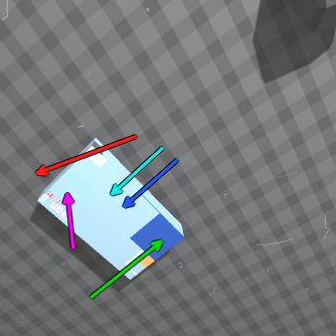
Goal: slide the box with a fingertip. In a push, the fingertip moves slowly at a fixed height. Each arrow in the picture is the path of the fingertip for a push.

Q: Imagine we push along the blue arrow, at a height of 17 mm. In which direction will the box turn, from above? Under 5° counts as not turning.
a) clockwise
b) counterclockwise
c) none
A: c
